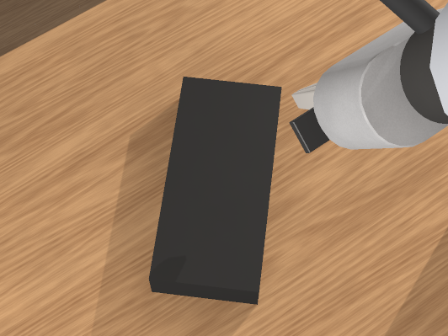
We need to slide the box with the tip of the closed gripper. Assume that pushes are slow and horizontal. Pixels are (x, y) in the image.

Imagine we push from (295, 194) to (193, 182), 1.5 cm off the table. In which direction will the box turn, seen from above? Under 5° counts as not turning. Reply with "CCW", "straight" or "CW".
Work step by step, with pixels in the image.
In the image, it goes mostly left.
The center of mass is at (218, 186).
The push's line passes through the center of mass.
Pushing left, through the center of mass, slides it with almost no turn.
Answer: straight
